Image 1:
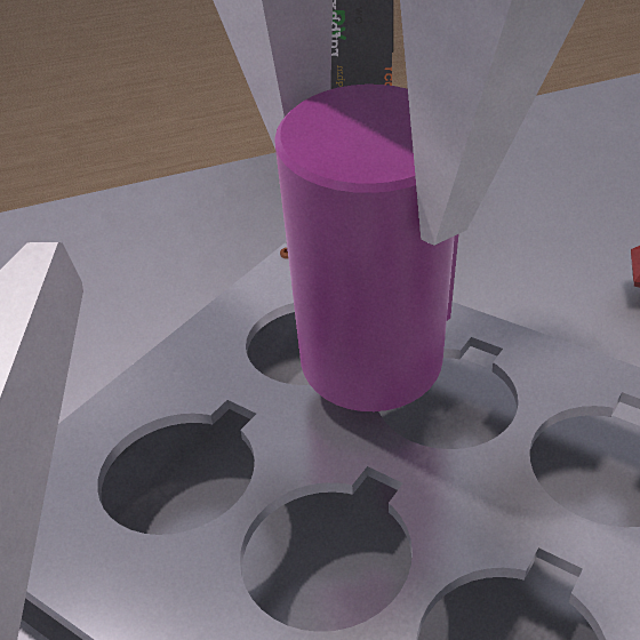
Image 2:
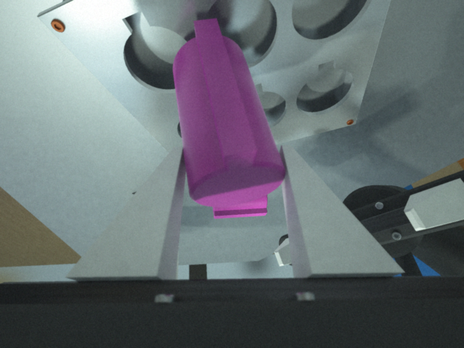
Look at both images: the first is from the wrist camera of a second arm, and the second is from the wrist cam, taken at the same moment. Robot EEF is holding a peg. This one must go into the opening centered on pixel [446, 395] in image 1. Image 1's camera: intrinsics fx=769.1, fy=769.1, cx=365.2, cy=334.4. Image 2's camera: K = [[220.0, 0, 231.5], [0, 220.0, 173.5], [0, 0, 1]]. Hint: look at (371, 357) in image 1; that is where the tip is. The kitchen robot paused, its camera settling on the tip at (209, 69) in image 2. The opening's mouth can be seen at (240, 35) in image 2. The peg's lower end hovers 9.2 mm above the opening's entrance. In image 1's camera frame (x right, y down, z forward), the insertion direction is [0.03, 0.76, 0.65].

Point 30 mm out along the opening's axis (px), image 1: (451, 307)
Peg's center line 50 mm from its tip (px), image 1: (369, 207)
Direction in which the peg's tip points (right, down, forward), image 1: [0.01, 0.67, 0.74]
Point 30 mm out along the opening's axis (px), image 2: (249, 72)
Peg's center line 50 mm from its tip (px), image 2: (228, 148)
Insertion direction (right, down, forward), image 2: [-0.10, -0.85, 0.51]
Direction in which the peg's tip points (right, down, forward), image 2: [-0.21, -0.88, 0.44]
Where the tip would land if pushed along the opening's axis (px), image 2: (208, 59)
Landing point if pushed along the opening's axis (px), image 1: (372, 382)
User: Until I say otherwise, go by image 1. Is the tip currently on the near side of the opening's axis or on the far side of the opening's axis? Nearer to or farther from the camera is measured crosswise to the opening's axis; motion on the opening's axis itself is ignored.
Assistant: Far side
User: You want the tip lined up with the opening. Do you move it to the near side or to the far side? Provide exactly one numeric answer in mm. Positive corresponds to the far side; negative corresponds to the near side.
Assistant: -4
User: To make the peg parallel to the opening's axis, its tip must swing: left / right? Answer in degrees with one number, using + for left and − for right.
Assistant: -1
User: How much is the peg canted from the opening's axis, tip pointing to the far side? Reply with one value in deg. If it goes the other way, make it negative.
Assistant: +7
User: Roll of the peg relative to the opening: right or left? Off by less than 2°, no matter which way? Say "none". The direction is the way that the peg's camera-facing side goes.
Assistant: Left
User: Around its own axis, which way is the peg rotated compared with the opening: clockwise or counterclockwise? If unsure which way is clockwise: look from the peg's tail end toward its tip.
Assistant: Clockwise
